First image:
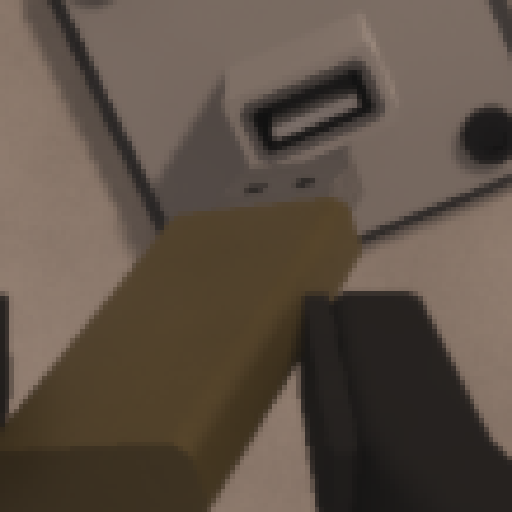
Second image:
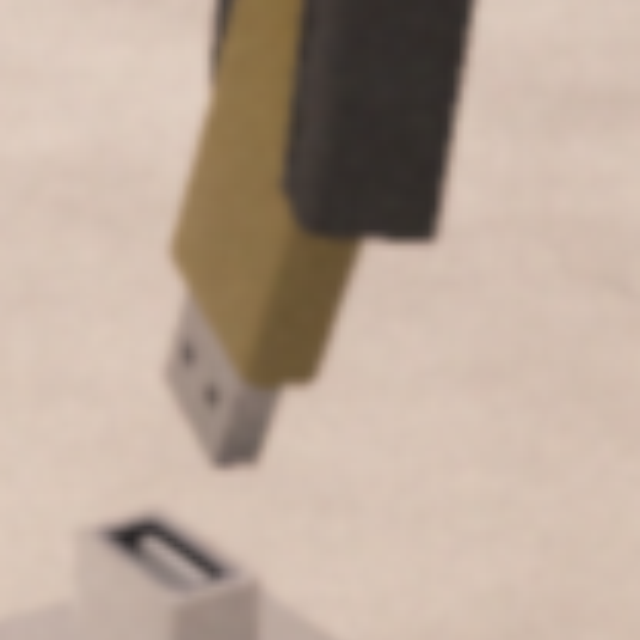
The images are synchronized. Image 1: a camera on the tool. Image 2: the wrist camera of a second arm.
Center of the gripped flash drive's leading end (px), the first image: (303, 181)
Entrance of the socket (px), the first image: (312, 111)
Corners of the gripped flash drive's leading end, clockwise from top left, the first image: (243, 168), (353, 154), (365, 195), (255, 207)
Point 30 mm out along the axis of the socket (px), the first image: (320, 199)
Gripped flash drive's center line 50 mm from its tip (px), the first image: (102, 467)
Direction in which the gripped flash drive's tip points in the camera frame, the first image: [0.38, -0.36, 0.85]
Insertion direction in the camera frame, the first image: [0.06, -0.22, 0.97]
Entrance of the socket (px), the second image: (166, 553)
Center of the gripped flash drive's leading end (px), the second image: (209, 421)
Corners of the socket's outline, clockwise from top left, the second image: (104, 533), (152, 519), (229, 574), (180, 589)
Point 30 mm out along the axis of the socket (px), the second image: (165, 234)
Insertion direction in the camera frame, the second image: [-0.02, 0.86, 0.51]
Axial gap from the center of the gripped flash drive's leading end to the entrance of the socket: 13.2 mm
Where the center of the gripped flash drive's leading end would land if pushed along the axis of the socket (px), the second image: (208, 556)
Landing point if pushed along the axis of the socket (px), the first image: (301, 144)
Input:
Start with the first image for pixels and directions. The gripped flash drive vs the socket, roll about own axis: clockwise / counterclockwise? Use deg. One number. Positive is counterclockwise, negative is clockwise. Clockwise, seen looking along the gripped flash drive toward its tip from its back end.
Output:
-8
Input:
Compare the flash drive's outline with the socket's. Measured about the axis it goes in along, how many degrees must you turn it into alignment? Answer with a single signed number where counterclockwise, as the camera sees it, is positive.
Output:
+8 degrees
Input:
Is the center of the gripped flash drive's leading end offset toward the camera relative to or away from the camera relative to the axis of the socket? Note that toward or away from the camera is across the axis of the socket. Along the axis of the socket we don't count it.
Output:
Away
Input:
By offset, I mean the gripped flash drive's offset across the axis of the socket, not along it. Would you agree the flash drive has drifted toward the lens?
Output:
No
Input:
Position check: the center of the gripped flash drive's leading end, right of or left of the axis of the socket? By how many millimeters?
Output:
Left, 1.4 mm
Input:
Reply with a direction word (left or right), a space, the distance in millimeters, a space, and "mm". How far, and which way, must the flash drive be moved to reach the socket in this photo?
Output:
right 1.4 mm
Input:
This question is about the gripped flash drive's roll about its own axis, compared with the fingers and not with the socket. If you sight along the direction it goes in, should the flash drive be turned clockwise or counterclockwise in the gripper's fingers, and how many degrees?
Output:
Clockwise, 18 degrees
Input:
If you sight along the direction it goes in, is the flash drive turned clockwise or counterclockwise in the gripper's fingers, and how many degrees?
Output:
Counterclockwise, 18 degrees
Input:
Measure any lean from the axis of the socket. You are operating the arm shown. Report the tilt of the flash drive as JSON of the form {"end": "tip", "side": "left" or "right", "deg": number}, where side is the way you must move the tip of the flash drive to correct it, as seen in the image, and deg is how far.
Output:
{"end": "tip", "side": "left", "deg": 20}
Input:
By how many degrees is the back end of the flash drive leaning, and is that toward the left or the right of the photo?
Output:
20°, toward the left.
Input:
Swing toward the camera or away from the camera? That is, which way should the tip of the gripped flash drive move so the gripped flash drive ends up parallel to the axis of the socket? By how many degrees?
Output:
Away, 8°
